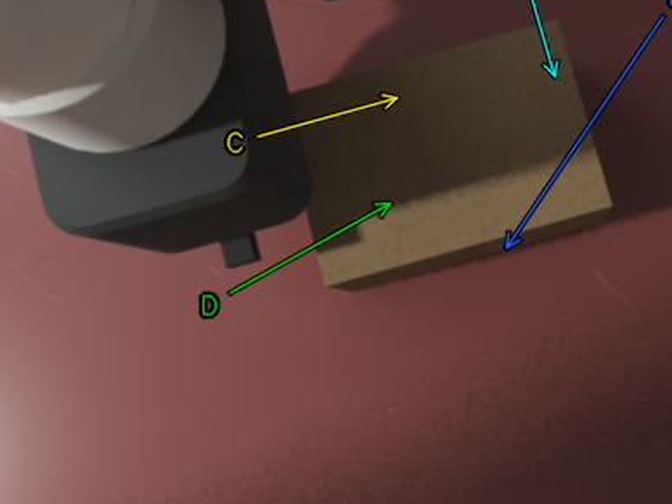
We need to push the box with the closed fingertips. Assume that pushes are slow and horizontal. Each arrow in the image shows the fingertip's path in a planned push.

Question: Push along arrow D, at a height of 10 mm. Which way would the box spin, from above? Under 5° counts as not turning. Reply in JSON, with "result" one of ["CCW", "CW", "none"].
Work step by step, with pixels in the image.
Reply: The push goes from (229, 293) to (389, 203).
In the image, it goes mostly right.
The center of mass is at (450, 162). Projected to the push's height, it's at (453, 168).
The push's line passes through the center of mass.
Pushing right, through the center of mass, slides it with almost no turn.
Answer: {"result": "none"}
